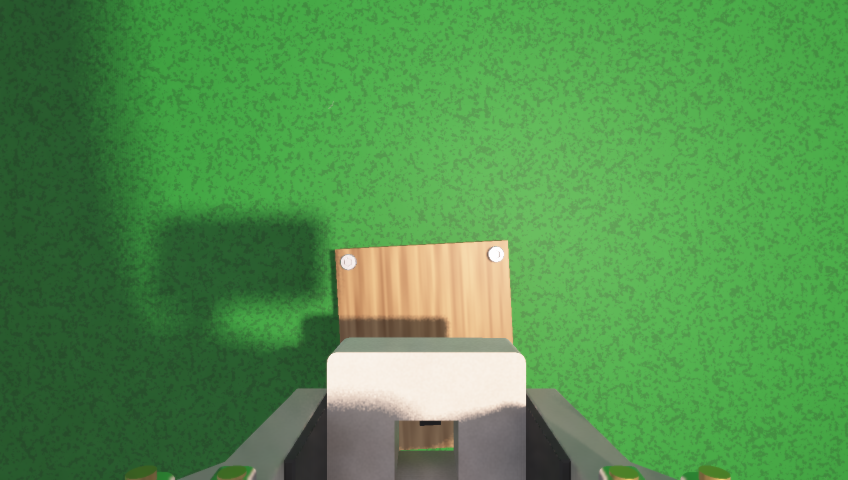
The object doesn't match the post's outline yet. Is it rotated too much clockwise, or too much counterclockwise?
It's rotated too much clockwise.
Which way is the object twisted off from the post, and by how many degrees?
Clockwise, 3°
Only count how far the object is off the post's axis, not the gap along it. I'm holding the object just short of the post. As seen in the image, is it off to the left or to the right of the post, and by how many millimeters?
To the left, 1.1 mm
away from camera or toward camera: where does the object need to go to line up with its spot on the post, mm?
toward camera, 2.1 mm
